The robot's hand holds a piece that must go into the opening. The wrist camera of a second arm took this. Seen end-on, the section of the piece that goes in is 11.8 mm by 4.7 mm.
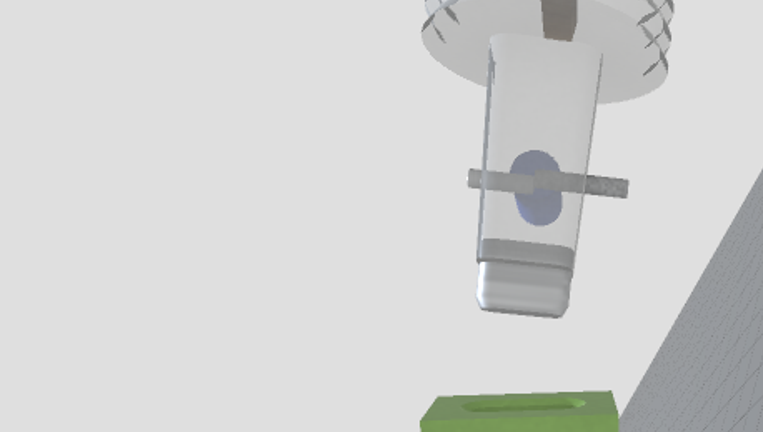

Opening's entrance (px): (523, 404)
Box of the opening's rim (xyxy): [466, 398, 578, 410]
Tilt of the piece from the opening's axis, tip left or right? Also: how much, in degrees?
Left, 8°
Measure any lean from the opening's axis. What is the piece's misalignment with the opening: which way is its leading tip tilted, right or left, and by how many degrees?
Left, 8 degrees
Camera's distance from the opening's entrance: 9.4 cm
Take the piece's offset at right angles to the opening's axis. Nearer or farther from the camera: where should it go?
nearer
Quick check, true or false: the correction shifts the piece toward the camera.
True
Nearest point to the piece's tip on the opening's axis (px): (520, 330)
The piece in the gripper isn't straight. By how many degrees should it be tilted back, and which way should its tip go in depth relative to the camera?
14°, tip away from the camera
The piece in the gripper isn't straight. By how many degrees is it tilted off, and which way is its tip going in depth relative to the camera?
14°, tip toward the camera
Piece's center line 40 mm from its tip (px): (551, 12)
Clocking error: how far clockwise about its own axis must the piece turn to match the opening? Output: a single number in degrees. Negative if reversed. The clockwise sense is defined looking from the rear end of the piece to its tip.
-1
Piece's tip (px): (521, 312)
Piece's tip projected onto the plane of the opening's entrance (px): (523, 374)
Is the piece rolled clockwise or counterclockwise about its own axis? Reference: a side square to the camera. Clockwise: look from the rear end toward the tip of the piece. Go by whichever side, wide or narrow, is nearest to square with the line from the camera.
Clockwise
